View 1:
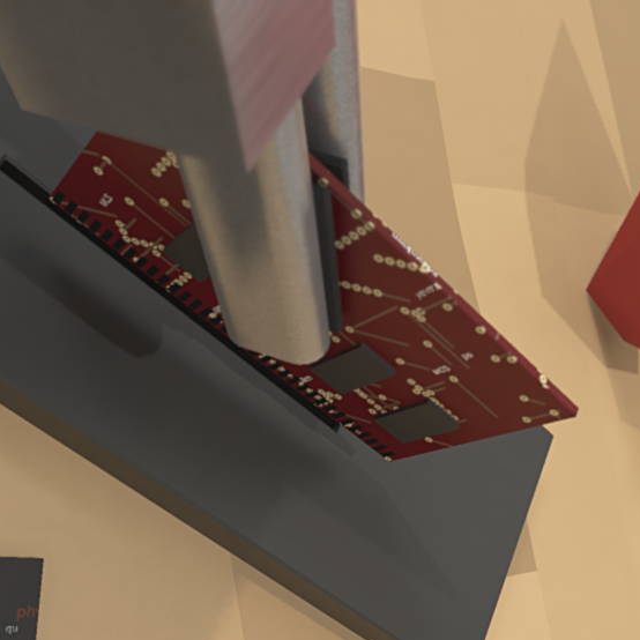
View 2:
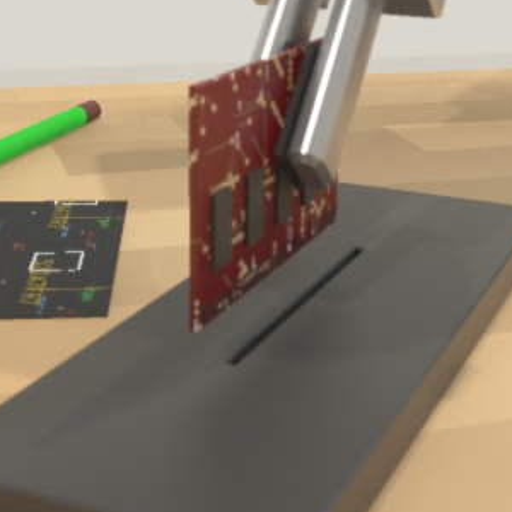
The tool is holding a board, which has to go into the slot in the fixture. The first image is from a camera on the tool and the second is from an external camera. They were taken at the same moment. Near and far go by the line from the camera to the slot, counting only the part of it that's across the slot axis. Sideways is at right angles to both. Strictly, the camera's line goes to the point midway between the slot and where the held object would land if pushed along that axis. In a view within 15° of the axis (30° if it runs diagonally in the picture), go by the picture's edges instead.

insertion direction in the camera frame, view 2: [-0.03, 0.97, 0.24]
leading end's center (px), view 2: (272, 269)
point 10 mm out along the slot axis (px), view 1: (216, 291)
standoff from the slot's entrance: 8.3 mm
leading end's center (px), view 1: (239, 341)
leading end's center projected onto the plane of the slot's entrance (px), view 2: (272, 308)

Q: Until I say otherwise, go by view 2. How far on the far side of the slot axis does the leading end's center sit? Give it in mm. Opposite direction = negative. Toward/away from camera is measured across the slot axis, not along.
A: -5.9

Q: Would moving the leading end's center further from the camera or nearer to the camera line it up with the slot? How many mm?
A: 5.9 mm further
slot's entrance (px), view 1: (189, 309)
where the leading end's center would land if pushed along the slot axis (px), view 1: (216, 354)
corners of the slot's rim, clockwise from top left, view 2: (226, 360), (354, 248), (362, 249), (237, 362)
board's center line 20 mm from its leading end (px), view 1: (304, 305)
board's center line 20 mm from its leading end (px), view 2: (274, 173)
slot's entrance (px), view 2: (303, 297)

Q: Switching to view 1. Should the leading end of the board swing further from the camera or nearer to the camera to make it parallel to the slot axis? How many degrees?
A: 0°
